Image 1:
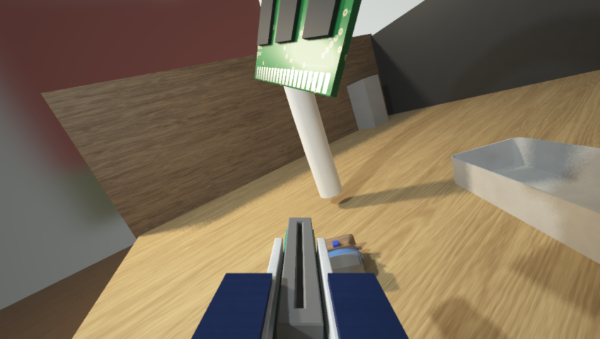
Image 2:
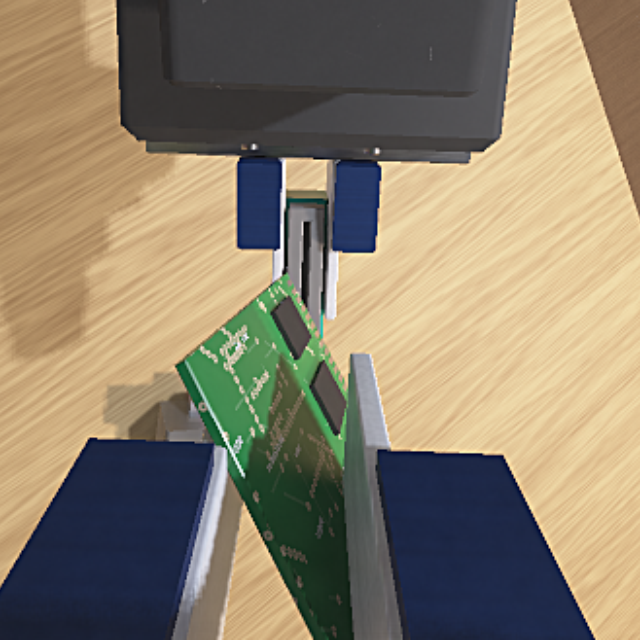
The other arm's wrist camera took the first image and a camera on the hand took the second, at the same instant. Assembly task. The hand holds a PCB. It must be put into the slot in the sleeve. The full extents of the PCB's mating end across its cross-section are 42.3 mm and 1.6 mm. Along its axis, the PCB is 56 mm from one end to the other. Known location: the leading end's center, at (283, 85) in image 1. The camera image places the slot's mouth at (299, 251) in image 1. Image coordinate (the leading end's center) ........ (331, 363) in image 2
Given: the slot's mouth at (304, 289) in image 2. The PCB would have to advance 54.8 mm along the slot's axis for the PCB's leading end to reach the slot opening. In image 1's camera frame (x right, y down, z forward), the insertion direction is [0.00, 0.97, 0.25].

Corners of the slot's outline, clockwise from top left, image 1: (297, 221), (302, 221), (303, 306), (296, 306)
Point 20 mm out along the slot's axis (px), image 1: (299, 199)
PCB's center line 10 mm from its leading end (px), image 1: (290, 43)
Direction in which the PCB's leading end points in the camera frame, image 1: [-0.20, 0.90, 0.38]
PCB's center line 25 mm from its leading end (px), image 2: (313, 414)
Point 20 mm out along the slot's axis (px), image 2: (305, 314)
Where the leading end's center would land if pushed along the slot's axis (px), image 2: (318, 276)
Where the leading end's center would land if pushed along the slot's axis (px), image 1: (286, 259)
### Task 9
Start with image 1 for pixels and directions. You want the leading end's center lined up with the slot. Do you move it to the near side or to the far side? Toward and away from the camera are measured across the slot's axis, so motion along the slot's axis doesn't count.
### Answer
Far side
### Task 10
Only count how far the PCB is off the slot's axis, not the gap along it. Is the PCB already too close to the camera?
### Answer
Yes
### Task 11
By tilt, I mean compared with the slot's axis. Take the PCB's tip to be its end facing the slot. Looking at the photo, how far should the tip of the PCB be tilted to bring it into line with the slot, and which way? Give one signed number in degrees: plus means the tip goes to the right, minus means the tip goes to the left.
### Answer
11°
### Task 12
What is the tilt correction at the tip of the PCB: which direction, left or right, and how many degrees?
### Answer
Right, 11°
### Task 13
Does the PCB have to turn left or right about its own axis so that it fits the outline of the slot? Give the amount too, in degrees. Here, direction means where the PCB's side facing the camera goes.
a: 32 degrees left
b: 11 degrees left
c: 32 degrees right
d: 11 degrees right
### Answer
a
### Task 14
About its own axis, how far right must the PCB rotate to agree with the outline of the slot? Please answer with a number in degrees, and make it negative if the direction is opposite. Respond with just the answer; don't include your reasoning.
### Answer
-32
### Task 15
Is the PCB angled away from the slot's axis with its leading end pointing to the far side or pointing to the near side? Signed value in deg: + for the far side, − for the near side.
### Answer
9
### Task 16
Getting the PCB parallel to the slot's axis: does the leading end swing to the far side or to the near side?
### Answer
Near side
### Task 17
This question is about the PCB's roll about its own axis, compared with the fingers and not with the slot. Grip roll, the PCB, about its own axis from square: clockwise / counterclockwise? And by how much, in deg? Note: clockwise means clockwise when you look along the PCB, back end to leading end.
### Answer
31 degrees counterclockwise
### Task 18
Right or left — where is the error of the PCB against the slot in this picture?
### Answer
Left
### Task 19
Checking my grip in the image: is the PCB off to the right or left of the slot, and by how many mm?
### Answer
Left, 5 mm
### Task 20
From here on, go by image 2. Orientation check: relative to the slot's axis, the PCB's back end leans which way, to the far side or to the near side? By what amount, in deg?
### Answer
10 degrees to the near side
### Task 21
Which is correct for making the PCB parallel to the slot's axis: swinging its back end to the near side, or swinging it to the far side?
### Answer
Far side
